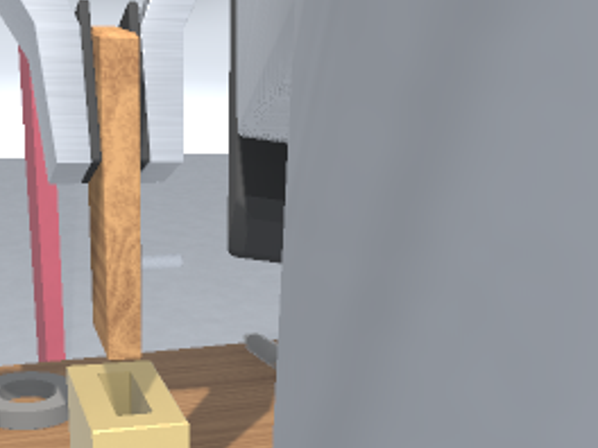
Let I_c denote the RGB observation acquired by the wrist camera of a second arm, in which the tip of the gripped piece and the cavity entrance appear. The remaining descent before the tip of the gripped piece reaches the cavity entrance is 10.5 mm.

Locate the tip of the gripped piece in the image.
(116, 343)
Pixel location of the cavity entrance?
(124, 392)
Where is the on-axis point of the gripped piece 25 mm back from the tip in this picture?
(114, 238)
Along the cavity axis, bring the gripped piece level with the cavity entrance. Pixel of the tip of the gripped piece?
(117, 384)
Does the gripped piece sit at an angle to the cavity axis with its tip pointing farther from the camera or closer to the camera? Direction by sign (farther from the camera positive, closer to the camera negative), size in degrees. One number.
0
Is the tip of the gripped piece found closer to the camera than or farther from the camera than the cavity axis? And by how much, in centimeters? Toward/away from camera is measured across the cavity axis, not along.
0.5 cm farther
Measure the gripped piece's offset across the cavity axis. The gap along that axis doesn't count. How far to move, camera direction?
5 mm toward the camera.
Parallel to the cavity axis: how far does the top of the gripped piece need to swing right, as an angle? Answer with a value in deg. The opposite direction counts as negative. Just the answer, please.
0
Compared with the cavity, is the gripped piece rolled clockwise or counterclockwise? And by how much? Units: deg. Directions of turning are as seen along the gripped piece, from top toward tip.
1° clockwise
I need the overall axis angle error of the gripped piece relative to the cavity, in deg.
0
